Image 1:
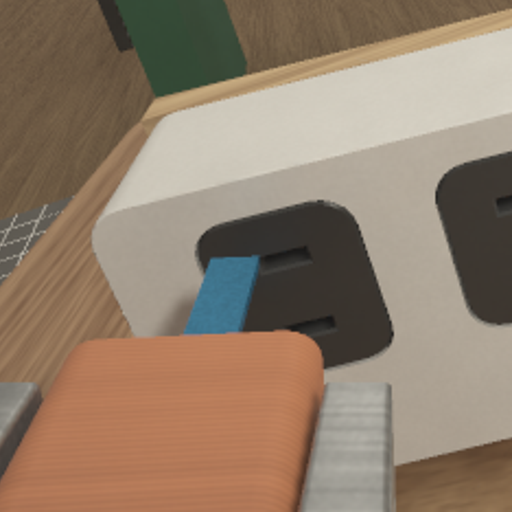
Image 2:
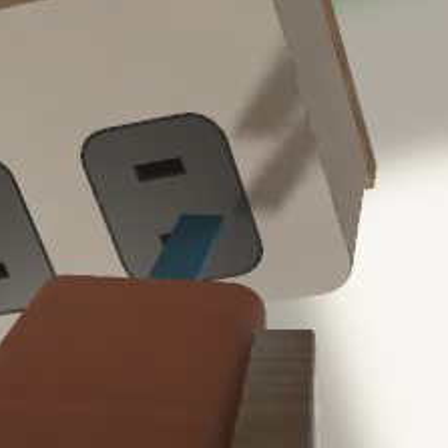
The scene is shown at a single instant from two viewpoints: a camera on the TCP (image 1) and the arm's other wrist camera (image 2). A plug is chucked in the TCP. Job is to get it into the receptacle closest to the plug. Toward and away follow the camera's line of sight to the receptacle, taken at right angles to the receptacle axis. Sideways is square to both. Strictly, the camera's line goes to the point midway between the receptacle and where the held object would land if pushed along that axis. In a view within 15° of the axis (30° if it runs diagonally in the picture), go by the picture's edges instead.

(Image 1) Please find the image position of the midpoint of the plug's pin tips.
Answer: [240, 298]
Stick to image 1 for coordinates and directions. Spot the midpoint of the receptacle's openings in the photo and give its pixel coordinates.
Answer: [297, 295]
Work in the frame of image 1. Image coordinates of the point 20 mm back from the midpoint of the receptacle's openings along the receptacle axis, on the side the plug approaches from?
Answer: [275, 409]
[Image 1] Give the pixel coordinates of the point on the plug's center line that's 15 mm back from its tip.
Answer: [214, 387]
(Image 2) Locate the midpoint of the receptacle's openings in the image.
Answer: [172, 204]
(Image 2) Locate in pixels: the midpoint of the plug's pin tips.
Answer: [206, 254]
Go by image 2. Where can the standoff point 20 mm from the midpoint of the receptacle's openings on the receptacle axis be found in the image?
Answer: [120, 297]
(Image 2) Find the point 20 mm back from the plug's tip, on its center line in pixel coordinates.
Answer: [158, 362]
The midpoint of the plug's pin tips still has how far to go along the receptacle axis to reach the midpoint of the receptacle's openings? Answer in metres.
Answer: 0.0055 m
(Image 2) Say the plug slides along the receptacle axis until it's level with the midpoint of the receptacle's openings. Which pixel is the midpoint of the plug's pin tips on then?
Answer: [216, 230]
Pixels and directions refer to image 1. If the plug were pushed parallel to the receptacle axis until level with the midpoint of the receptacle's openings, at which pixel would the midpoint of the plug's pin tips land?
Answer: [248, 272]
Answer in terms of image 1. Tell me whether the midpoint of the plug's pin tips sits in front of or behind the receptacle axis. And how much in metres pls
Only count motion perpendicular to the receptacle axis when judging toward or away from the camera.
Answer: 0.0025 m in front
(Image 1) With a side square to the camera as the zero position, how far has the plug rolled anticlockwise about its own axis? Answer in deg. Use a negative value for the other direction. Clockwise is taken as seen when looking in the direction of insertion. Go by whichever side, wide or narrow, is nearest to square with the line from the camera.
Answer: 18
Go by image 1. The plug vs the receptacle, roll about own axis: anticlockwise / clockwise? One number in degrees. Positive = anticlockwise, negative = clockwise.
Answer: -14
